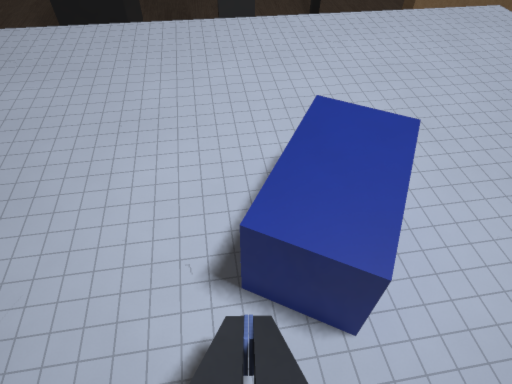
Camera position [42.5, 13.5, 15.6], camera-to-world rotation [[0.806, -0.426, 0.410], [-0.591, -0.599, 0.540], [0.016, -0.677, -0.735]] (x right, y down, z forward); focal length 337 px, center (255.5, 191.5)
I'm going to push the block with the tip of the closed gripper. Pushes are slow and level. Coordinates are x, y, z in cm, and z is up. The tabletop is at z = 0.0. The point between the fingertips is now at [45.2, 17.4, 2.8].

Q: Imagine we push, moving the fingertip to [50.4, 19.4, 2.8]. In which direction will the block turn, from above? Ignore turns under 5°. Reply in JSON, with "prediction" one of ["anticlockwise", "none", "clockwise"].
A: {"prediction": "none"}

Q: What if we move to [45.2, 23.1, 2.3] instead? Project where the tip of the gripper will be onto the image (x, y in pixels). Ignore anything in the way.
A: [178, 236]

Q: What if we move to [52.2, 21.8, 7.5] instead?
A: [323, 105]

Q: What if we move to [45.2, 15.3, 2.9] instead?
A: [283, 379]

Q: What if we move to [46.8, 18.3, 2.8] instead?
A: [266, 288]

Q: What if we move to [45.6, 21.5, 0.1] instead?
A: [207, 278]
